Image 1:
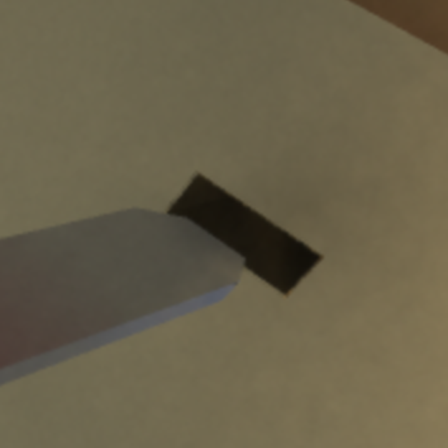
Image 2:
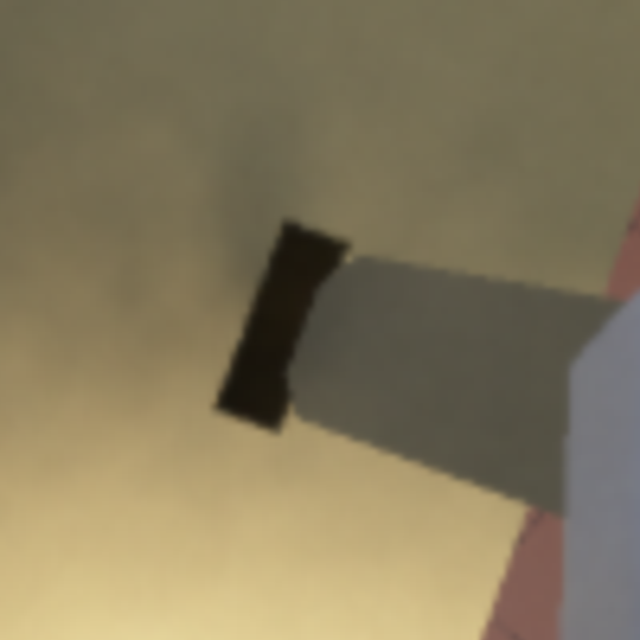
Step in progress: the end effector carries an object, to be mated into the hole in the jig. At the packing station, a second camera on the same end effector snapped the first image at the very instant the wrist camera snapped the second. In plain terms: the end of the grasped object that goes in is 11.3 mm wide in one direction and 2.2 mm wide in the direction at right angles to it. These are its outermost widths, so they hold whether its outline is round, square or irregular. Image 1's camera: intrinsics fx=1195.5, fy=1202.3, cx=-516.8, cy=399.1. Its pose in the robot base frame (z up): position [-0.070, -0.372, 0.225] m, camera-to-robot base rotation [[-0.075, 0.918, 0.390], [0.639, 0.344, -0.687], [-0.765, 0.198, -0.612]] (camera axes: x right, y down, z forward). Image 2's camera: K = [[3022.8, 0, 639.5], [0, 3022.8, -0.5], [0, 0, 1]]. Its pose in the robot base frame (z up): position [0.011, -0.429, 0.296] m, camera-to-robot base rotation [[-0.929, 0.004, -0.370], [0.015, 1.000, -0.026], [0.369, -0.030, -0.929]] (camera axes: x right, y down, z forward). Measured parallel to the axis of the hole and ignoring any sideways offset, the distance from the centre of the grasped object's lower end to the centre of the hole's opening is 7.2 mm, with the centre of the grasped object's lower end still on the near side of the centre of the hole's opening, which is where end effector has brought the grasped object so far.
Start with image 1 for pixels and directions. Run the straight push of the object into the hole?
Yes. It's lined up and straight, so guide it straight in.

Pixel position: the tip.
[211, 242]

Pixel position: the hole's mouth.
[239, 234]

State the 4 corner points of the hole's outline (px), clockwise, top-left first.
[196, 174], [320, 257], [284, 295], [165, 212]

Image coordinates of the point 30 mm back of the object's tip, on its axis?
[67, 286]

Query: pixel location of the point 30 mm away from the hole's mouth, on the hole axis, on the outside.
[106, 274]

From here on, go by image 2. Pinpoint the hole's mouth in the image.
[282, 325]

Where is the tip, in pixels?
[310, 333]

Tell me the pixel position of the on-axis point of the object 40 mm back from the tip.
[502, 385]

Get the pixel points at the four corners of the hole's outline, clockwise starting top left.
[286, 220], [348, 244], [278, 431], [216, 408]

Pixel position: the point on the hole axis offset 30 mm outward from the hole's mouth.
[410, 360]

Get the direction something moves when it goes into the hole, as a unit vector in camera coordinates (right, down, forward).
[-0.37, 0.03, 0.93]

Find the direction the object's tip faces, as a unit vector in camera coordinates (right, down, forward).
[-0.37, 0.03, 0.93]

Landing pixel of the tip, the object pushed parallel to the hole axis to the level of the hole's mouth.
[282, 325]

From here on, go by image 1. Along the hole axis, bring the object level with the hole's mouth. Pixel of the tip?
[239, 234]
